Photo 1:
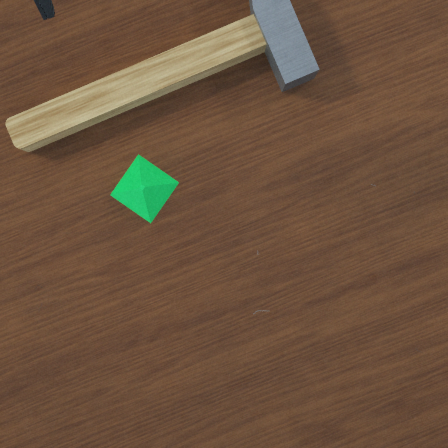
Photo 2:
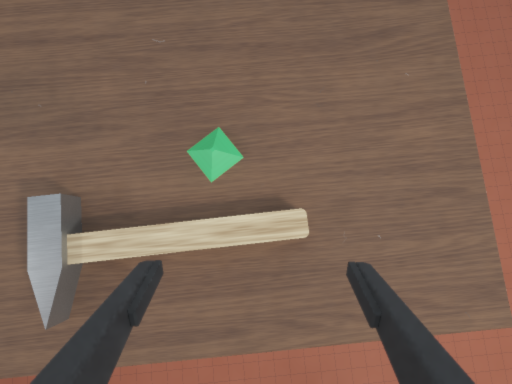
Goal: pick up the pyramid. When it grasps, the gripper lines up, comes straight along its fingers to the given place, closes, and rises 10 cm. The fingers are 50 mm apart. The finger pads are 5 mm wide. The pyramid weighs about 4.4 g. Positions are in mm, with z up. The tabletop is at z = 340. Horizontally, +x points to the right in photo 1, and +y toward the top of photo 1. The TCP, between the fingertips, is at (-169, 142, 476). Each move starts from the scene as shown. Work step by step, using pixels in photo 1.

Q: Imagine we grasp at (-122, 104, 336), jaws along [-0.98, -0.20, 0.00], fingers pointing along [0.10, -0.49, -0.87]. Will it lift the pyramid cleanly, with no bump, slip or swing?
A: Open fingertips: (101, 168) and (176, 153)
Their height above the table: -4 mm
Way in: a finger hits the table at (176, 144).
Answer: No

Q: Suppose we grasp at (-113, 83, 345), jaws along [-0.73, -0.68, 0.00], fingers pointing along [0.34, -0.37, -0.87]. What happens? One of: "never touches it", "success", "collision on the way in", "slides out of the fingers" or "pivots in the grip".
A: Open fingertips: (122, 217) and (180, 164)
Their height above the table: 5 mm
Way in: clear.
The fingers overlap it by 10 mm from their tips.
They meet a corner or a slope.
That's too steep for friction to hold.
Answer: slides out of the fingers
